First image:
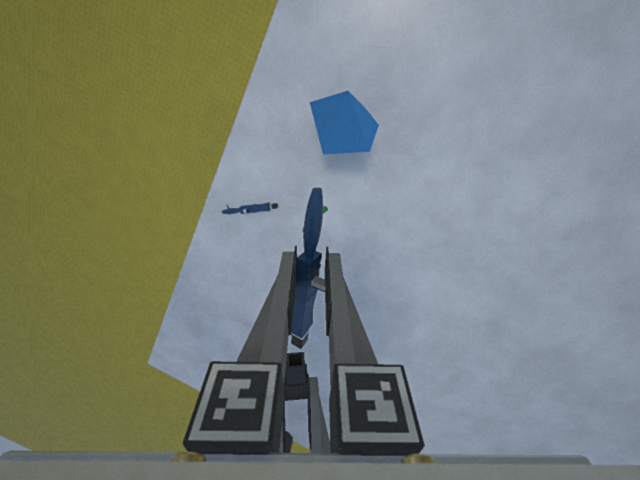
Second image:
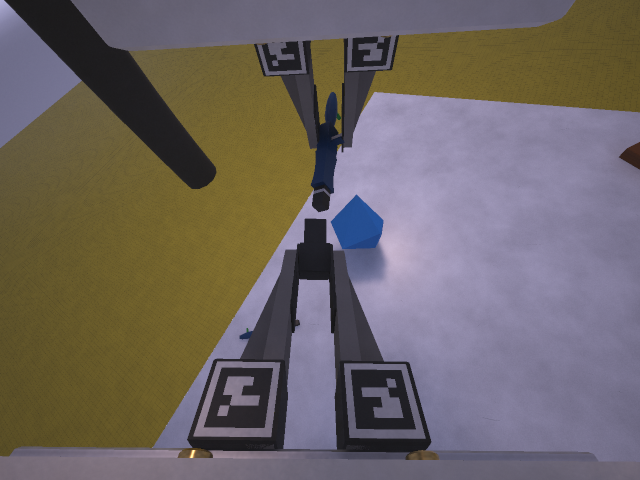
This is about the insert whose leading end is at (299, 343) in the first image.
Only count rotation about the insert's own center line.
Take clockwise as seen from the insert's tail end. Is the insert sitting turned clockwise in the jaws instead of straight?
yes
